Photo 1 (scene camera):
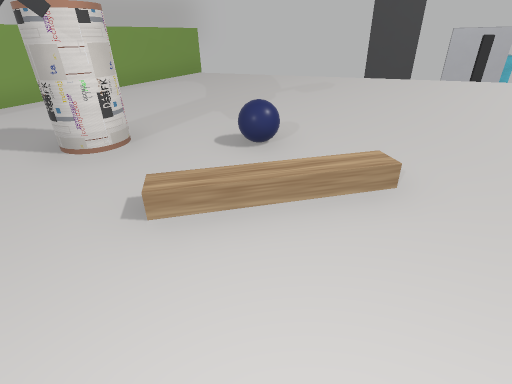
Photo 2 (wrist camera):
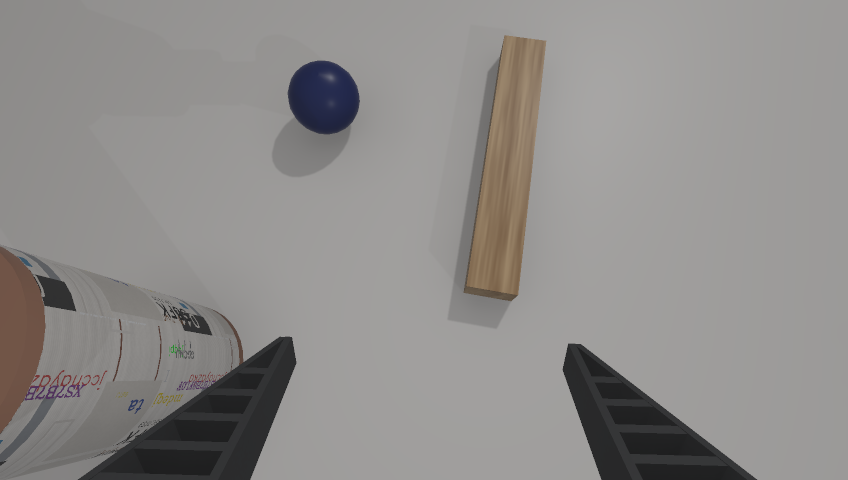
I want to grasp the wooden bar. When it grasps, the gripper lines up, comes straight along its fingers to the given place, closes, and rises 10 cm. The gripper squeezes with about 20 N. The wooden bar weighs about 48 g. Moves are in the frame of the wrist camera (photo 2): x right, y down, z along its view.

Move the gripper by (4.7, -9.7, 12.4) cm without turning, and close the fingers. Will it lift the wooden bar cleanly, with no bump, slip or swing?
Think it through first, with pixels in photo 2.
Open fingertips: (445, 121) and (571, 123)
Their height above the table: 2.3 cm
Way in: clear.
Between the pads: nothing. They close 0.2 cm to the side of it.
Answer: No

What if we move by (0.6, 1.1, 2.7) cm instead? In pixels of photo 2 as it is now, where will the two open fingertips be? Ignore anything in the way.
(339, 361) and (556, 367)

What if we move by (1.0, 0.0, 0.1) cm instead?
(332, 349) and (601, 356)
